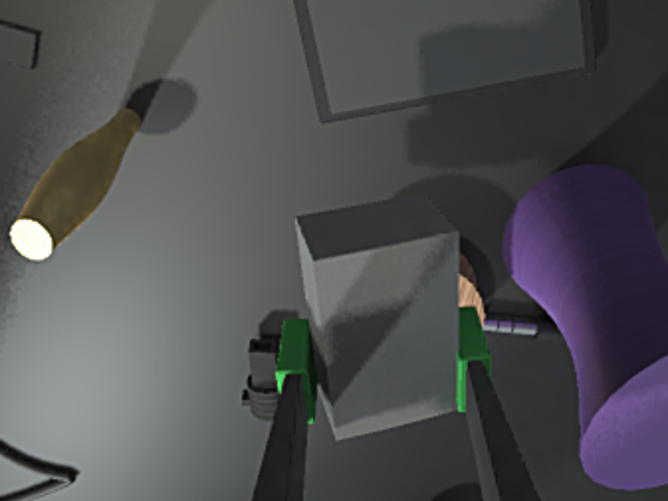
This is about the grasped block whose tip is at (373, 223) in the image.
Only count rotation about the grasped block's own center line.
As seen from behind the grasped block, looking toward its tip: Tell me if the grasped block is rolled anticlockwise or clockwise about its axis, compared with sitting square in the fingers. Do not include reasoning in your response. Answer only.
Clockwise
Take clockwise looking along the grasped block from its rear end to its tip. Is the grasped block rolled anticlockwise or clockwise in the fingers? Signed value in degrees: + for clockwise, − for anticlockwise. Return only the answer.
14.2
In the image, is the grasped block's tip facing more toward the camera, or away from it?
Toward
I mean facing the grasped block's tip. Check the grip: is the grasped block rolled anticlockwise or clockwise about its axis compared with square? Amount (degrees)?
14.2° anticlockwise
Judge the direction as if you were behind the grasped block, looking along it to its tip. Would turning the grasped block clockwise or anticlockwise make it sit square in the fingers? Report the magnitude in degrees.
14.2° anticlockwise
